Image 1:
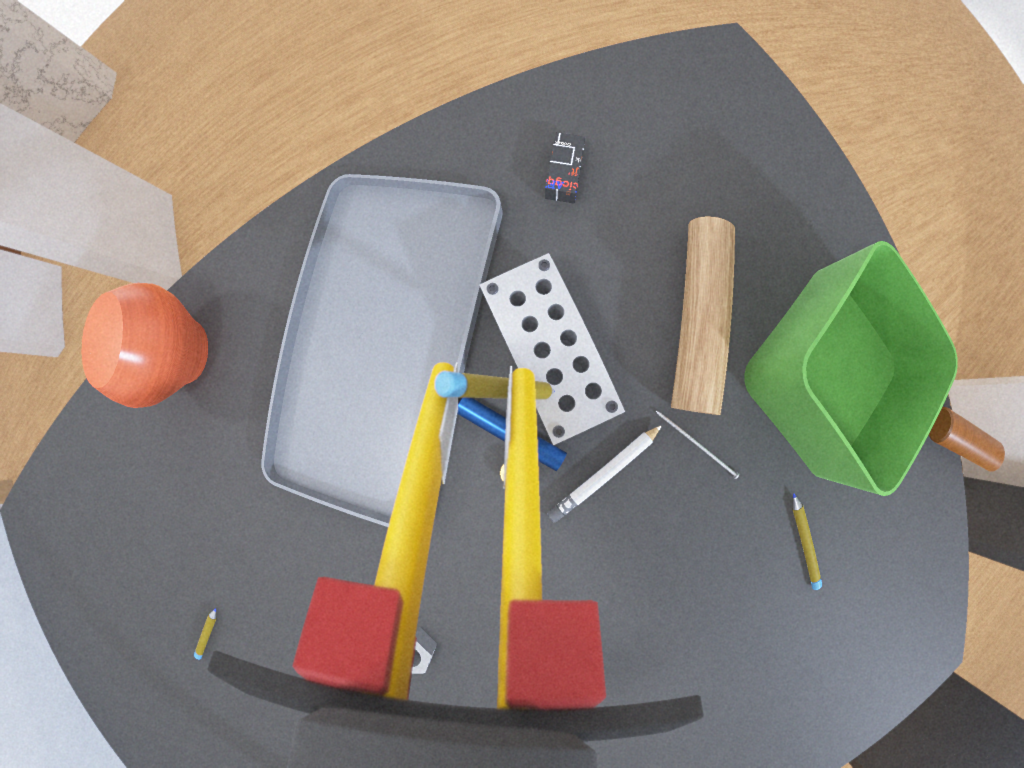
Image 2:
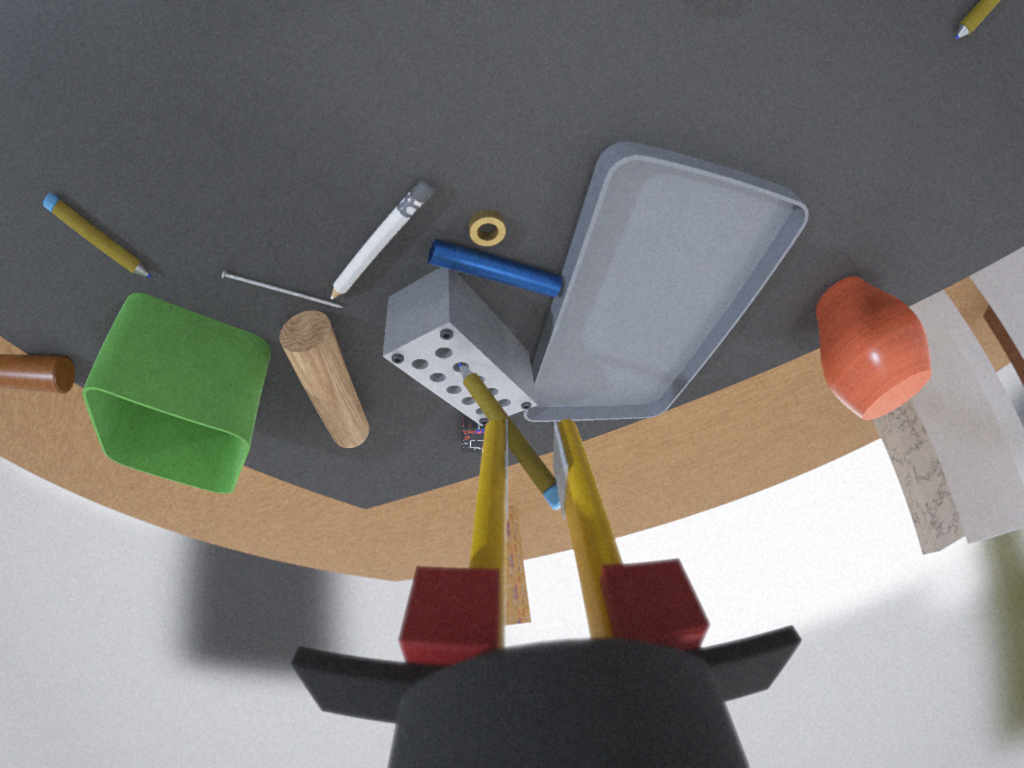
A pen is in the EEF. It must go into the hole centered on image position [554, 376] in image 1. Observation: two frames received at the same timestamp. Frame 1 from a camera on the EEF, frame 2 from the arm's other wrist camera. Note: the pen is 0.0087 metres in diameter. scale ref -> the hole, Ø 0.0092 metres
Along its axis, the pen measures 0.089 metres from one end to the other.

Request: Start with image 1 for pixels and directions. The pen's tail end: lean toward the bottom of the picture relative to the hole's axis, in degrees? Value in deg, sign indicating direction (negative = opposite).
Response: -1
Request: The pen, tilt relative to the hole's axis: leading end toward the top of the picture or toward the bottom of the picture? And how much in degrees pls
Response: 1 degree down
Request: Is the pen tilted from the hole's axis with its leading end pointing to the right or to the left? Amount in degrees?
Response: 26 degrees right
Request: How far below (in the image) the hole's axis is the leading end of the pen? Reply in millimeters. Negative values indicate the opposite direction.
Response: 8
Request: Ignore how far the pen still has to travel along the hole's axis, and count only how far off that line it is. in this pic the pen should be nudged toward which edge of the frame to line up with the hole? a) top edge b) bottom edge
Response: a
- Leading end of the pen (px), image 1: x=554, y=391
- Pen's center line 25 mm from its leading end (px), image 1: x=531, y=389
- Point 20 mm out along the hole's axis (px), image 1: x=555, y=374
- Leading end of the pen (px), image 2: x=459, y=363
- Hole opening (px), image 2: x=461, y=367
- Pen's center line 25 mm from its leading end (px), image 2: x=484, y=398
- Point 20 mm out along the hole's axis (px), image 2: x=462, y=399
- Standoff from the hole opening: 3 mm
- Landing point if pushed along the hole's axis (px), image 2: x=459, y=358
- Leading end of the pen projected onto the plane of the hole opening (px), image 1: x=554, y=391
